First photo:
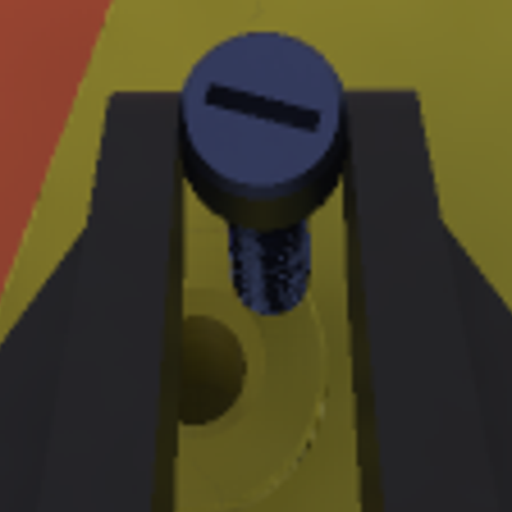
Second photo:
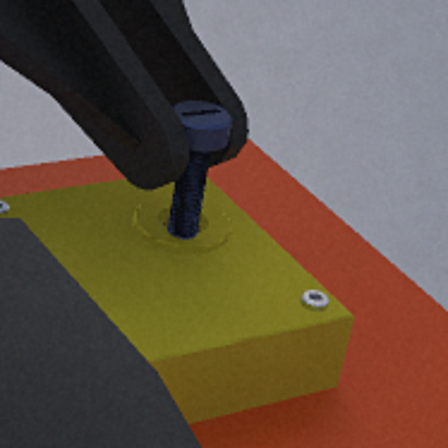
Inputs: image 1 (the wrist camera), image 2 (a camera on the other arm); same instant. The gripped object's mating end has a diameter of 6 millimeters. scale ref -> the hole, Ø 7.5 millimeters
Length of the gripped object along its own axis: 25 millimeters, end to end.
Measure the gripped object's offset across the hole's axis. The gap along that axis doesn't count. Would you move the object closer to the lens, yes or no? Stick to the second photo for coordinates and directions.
No
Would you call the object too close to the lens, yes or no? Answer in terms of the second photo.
Yes
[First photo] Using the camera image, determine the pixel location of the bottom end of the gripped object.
(271, 276)
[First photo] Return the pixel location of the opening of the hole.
(194, 360)
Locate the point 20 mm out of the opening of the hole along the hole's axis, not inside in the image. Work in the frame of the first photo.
(183, 235)
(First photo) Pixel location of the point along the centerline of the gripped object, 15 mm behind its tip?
(266, 180)
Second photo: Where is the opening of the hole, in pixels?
(182, 220)
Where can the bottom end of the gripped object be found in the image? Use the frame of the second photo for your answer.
(182, 232)
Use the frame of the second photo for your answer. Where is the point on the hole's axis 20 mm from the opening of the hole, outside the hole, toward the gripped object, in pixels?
(196, 129)
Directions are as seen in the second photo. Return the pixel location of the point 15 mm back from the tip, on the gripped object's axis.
(193, 162)
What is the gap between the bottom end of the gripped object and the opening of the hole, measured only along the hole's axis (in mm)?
2 mm
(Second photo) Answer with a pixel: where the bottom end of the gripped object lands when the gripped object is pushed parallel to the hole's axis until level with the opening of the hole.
(181, 239)
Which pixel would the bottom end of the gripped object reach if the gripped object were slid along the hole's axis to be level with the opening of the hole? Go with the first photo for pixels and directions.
(271, 286)
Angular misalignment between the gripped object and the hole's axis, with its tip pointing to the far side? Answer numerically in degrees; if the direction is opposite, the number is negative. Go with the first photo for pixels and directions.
0.1
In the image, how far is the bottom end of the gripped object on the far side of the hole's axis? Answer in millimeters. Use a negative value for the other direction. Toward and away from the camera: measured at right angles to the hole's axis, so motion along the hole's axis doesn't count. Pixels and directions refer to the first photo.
5
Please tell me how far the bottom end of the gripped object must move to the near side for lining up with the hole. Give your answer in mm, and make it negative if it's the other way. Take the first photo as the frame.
5
